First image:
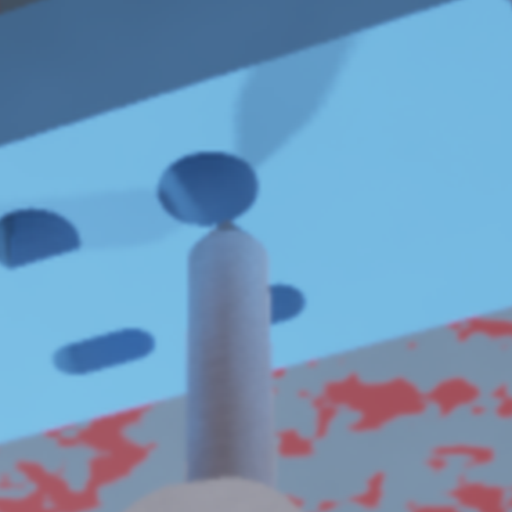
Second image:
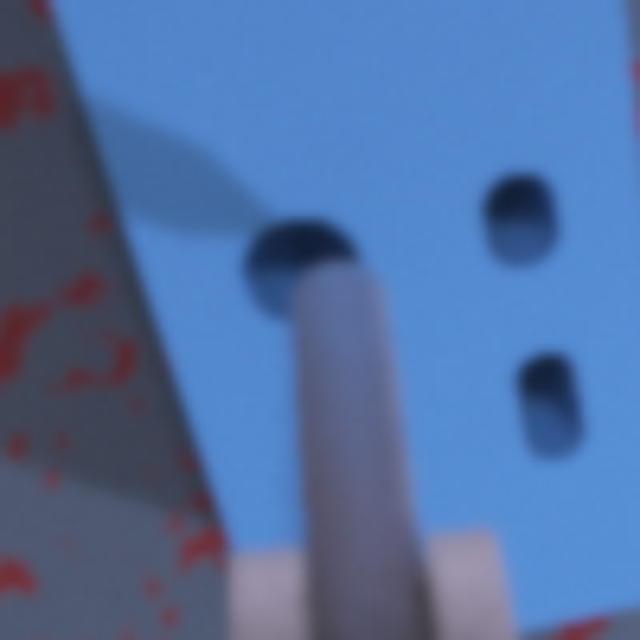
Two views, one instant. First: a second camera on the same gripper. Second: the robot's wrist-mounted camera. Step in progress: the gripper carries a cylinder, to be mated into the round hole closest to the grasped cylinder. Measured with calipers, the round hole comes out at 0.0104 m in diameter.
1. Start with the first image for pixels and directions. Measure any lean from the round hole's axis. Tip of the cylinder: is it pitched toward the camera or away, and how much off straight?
Away, 2°

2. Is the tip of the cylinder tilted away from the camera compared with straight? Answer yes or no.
yes

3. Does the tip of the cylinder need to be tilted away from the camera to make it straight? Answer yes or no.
no

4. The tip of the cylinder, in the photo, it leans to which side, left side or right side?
right

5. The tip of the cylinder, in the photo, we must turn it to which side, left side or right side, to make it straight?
left

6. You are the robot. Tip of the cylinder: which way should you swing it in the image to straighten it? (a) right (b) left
b

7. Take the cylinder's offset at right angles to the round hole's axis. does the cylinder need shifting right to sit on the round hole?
no

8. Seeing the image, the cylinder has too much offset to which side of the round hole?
The right

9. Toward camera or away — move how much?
2.5 mm toward the camera.

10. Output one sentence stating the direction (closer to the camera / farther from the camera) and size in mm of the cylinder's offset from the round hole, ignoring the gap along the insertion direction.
The cylinder is 2.5 mm farther from the camera.
